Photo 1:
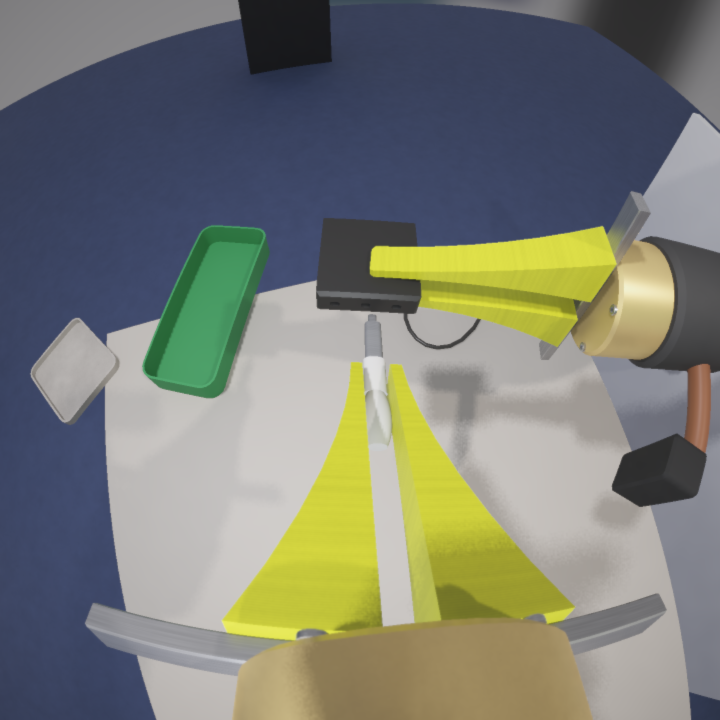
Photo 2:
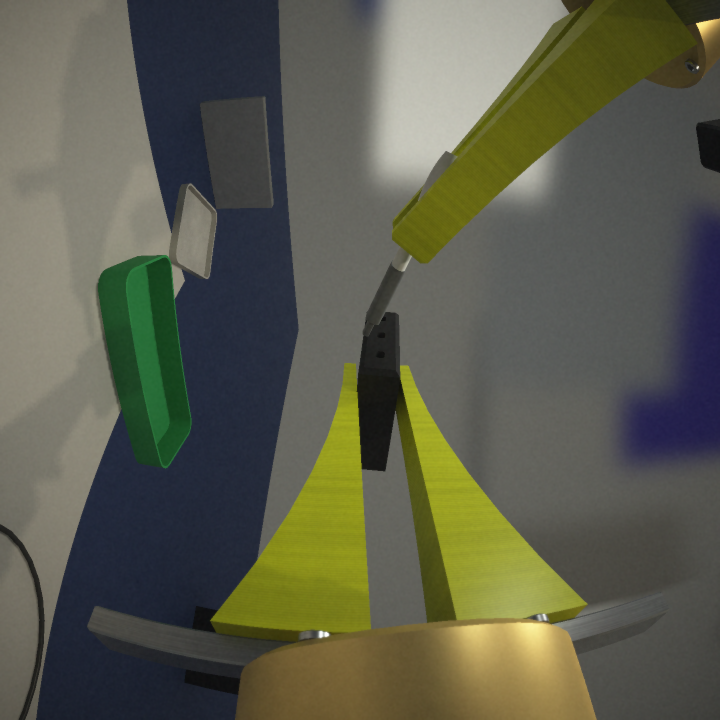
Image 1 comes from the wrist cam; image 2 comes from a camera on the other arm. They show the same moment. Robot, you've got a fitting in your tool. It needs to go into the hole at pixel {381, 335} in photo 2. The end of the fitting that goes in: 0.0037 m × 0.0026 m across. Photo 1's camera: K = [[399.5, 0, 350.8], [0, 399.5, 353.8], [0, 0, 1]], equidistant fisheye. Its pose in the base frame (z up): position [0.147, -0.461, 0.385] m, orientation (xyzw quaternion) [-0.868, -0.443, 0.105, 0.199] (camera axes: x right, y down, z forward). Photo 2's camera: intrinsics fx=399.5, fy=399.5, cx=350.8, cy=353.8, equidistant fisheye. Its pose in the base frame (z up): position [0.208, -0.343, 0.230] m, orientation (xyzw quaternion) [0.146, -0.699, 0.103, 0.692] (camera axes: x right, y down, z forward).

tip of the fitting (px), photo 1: [372, 316]
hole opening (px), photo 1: [365, 305]
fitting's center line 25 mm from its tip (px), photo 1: [373, 355]
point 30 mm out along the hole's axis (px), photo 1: [364, 367]
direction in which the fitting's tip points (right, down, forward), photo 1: [0.01, -0.70, 0.72]
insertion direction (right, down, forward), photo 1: [0.03, -0.89, 0.45]
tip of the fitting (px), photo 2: [365, 333]
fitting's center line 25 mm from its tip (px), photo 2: [394, 273]
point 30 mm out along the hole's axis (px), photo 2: [389, 256]
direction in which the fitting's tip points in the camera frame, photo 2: [-0.37, 0.77, 0.52]
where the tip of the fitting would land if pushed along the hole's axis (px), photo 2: [365, 338]
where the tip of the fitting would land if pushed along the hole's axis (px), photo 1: [372, 312]

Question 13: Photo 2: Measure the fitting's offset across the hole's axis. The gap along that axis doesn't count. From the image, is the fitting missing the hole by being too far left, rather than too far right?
Yes

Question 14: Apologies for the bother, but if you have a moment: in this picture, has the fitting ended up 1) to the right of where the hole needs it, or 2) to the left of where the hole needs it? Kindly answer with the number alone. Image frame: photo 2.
2

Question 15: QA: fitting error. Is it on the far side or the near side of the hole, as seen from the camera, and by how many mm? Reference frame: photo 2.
Near side, 3 mm

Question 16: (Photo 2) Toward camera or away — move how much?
3 mm away from the camera.

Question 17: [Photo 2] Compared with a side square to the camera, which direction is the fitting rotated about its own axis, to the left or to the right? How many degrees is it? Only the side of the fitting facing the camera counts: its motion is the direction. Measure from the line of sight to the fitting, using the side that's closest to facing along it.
Unclear from this view: somewhere between 2 degrees right and 47 degrees right. I'd look again from closer, or from another side.

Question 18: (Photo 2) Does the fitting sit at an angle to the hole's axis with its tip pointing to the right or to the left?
left

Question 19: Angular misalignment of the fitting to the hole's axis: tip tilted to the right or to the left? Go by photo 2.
left

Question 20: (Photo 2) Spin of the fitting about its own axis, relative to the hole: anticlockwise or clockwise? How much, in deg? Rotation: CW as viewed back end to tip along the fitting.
Can't tell exactly from this view: probably between 10 degrees clockwise and 18 degrees anticlockwise. A closer look or another angle would help.

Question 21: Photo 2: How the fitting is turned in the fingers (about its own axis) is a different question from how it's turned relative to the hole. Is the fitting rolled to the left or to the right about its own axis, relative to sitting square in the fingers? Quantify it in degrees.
Unclear from this view: probably between 7 degrees left and 21 degrees right. I'd look again from closer, or from another side.

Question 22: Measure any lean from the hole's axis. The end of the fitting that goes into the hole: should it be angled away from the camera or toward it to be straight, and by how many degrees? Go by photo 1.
Toward the camera, 19°

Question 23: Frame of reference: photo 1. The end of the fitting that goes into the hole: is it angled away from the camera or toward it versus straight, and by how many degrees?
Away from the camera, 19°
